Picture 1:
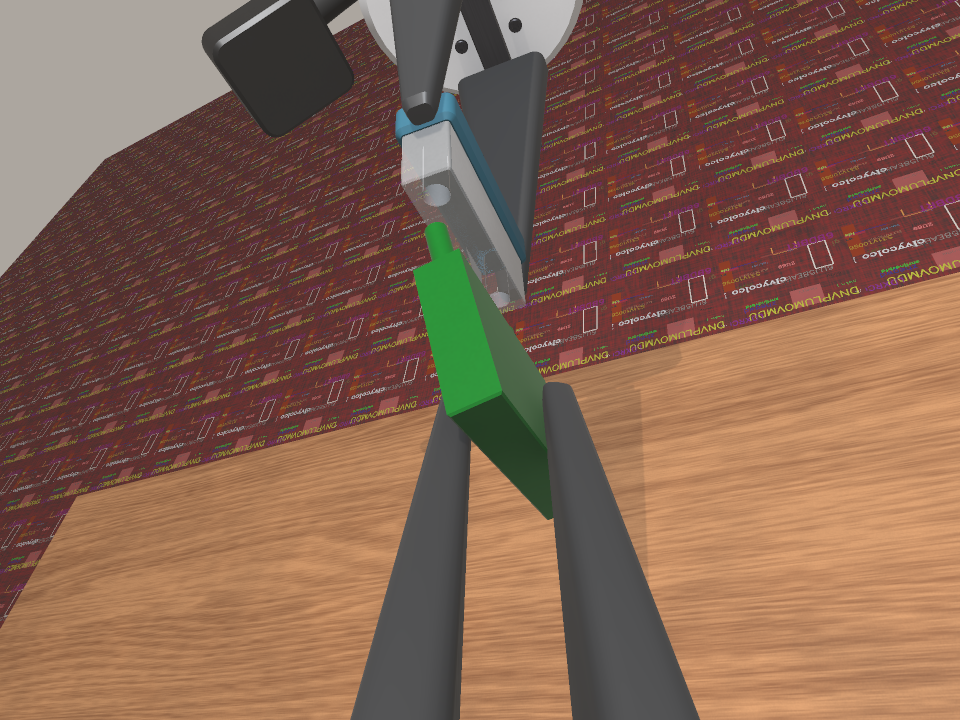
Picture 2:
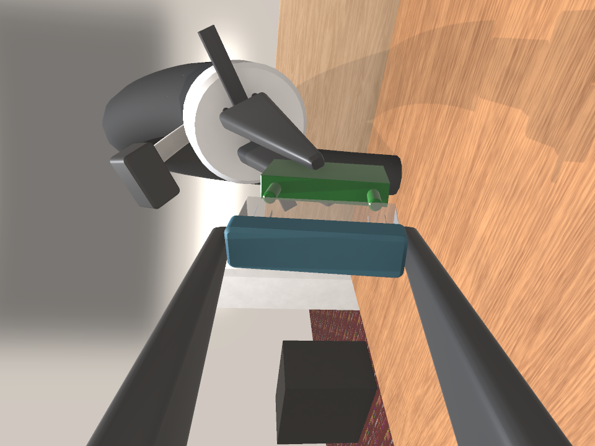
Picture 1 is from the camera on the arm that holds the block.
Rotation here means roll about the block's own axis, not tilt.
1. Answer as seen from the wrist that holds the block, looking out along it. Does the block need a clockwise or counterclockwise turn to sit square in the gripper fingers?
clockwise

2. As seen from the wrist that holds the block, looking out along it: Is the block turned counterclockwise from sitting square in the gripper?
yes
